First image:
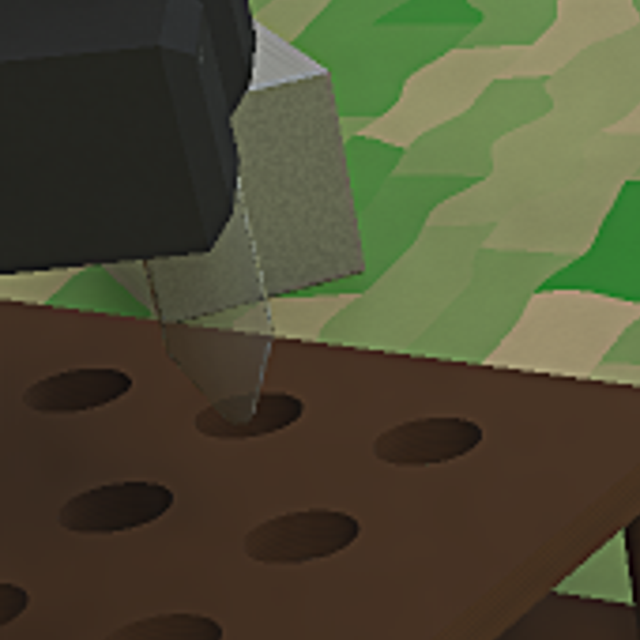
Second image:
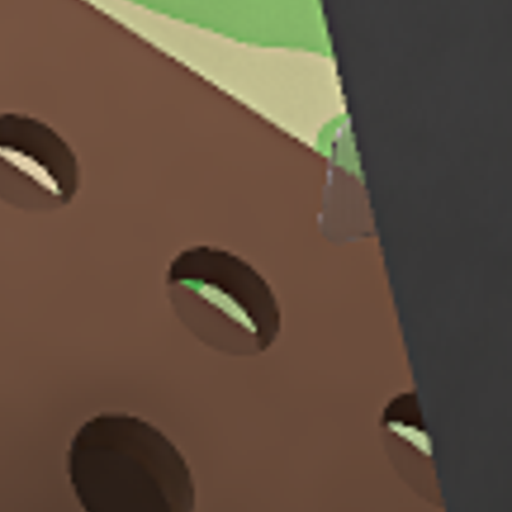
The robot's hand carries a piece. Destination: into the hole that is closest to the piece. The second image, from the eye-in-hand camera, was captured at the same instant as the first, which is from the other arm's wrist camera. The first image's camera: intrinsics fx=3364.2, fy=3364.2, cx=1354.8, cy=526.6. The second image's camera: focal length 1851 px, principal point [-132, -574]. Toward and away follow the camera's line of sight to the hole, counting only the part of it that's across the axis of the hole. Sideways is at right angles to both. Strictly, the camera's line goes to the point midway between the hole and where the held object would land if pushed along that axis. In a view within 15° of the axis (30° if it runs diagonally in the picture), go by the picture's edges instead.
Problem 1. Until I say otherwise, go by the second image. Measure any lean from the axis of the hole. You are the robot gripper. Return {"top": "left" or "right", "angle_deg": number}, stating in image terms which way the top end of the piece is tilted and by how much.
{"top": "right", "angle_deg": 7}
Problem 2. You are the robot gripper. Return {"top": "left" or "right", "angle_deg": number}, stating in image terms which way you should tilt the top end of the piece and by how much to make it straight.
{"top": "left", "angle_deg": 7}
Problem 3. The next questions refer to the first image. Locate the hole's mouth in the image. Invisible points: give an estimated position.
[301, 536]
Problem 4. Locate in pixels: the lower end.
[239, 417]
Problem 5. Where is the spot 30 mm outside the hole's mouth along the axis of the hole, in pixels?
[235, 205]
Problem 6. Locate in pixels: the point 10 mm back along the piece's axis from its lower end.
[213, 312]
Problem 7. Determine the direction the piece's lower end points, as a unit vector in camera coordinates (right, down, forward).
[0.01, 0.81, 0.58]
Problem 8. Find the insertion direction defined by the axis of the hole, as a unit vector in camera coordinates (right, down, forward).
[0.03, 0.88, 0.47]
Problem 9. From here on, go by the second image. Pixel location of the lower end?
[331, 232]
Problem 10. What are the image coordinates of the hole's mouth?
[223, 300]
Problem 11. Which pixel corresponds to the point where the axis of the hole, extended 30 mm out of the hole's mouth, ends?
[369, 49]
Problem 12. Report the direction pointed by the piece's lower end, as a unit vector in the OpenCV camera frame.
[-0.39, 0.79, 0.47]
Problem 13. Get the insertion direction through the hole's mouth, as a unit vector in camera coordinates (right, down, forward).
[-0.26, 0.84, 0.48]
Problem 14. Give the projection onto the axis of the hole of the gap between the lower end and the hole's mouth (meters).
0.0131 m
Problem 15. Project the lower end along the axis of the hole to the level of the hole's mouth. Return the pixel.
[268, 335]
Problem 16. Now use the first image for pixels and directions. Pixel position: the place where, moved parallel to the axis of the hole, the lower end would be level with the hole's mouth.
[268, 558]
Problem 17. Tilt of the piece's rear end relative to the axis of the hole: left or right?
Left
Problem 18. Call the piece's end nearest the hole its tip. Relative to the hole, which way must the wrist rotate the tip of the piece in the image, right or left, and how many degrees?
Left, 2 degrees
